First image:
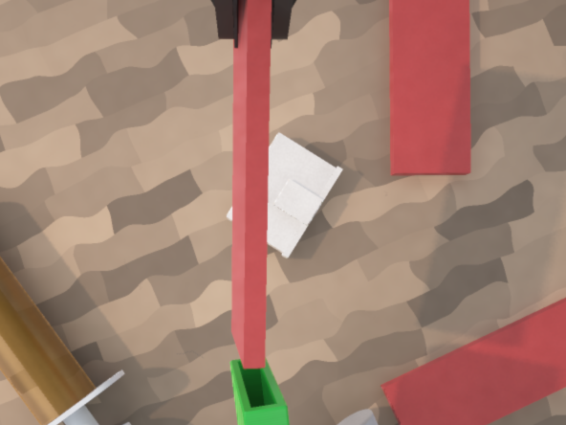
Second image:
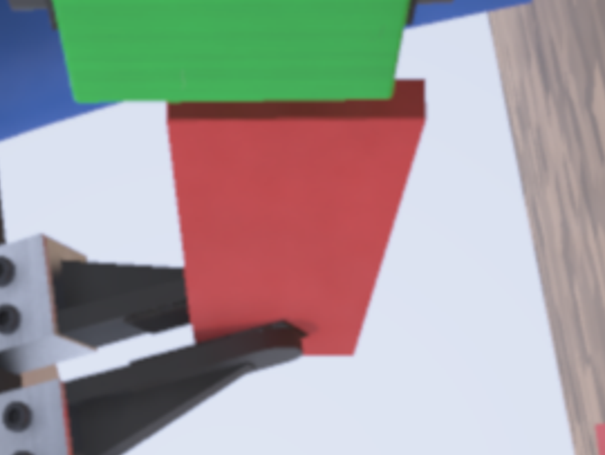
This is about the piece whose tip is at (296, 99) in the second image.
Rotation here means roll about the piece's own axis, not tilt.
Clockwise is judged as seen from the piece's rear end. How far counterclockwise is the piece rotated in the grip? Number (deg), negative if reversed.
+7

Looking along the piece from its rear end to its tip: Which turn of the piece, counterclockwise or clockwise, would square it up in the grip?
Clockwise

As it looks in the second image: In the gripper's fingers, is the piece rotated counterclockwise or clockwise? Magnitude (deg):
7 degrees clockwise

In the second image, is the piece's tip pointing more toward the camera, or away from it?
Toward
